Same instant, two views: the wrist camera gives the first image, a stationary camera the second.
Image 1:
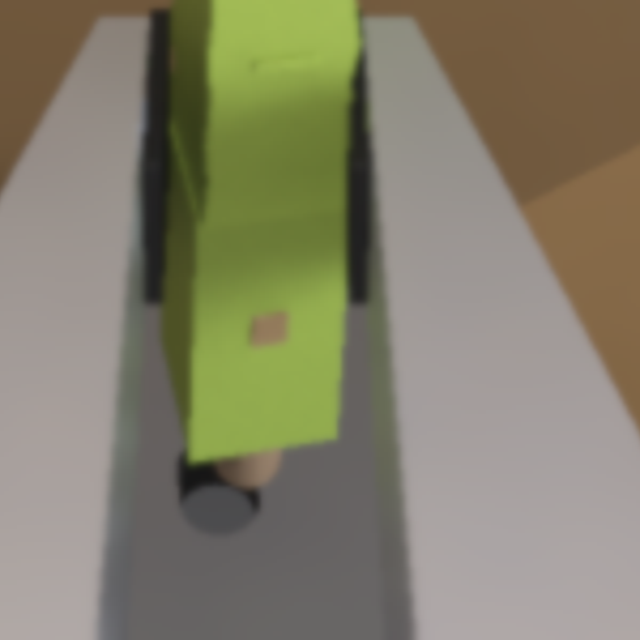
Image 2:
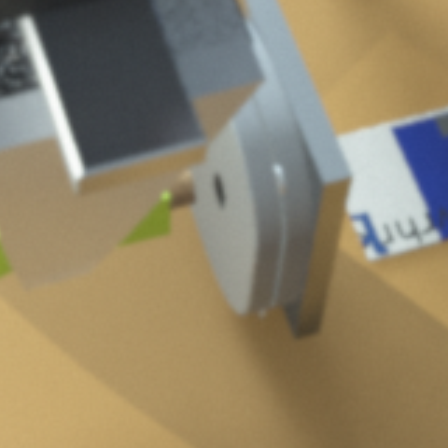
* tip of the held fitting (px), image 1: (242, 445)
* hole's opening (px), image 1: (218, 484)
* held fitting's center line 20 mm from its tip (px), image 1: (252, 223)
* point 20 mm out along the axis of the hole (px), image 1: (219, 270)
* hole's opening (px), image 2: (219, 190)
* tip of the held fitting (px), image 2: (191, 186)
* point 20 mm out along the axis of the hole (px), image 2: (116, 218)
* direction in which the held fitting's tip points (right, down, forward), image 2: [0.96, -0.24, 0.15]
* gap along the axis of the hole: 4.9 mm
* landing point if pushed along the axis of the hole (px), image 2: (217, 180)
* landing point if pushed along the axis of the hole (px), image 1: (242, 496)
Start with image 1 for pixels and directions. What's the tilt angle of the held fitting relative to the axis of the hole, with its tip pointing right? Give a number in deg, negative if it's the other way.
-1
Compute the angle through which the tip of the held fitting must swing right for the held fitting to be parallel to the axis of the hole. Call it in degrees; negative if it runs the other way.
1
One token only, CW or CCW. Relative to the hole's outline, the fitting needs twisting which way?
CW
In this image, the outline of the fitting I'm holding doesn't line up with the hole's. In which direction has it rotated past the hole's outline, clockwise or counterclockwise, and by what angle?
Counterclockwise, 7°.
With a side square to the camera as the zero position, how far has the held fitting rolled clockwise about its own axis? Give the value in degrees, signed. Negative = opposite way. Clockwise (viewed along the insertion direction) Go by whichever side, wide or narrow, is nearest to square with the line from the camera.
-14
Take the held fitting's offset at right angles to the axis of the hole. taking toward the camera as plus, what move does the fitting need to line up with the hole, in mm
-1.1 mm
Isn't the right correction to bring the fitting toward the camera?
No
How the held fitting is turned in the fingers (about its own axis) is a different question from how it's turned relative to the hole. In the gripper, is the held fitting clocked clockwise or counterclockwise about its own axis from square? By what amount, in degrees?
counterclockwise, 13°
